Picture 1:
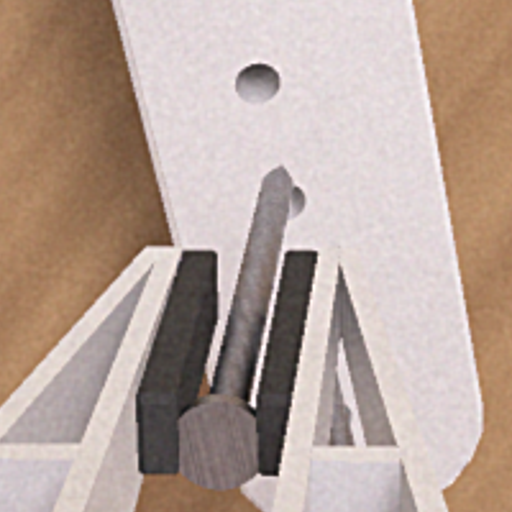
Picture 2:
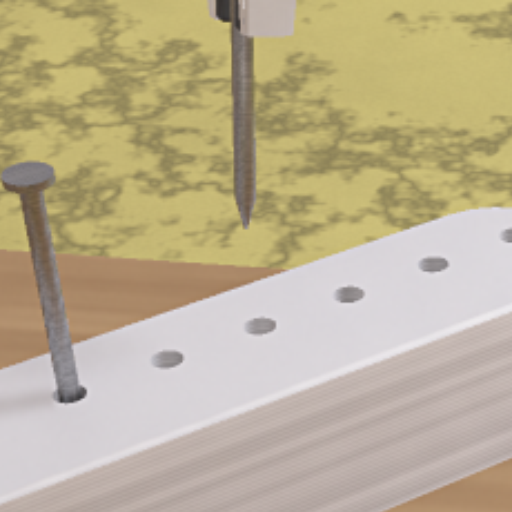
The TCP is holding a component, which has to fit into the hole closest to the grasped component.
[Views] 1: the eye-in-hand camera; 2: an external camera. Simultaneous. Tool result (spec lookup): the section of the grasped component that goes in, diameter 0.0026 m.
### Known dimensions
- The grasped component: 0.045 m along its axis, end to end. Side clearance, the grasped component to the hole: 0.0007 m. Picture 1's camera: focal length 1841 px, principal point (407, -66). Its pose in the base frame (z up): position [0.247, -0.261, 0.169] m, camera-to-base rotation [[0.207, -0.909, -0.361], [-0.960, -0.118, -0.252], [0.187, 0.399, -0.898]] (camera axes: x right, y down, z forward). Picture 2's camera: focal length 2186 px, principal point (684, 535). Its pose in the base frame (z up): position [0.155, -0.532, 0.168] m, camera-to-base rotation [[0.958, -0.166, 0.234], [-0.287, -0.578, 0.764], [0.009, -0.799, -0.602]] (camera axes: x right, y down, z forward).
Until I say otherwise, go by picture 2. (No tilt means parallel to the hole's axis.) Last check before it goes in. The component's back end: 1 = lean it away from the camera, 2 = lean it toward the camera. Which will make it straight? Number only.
2
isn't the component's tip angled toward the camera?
yes
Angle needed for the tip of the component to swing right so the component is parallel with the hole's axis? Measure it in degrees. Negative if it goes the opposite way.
6
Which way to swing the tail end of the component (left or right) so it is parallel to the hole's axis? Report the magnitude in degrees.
6° left
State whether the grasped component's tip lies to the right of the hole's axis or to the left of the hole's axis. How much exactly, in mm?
0.2 mm left
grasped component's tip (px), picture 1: (281, 166)
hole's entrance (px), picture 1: (257, 83)
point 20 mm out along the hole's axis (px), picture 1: (286, 201)
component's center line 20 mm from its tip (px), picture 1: (258, 269)
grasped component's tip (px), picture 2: (245, 229)
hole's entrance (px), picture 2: (259, 326)
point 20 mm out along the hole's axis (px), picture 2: (241, 183)
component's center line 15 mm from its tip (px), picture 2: (243, 106)
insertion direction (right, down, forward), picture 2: [-0.01, 0.80, 0.60]
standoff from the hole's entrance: 14.1 mm
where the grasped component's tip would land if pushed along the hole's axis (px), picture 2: (258, 328)
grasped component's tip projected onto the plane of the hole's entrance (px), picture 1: (262, 86)
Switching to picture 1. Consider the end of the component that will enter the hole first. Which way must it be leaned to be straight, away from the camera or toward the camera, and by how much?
Toward the camera, 12°
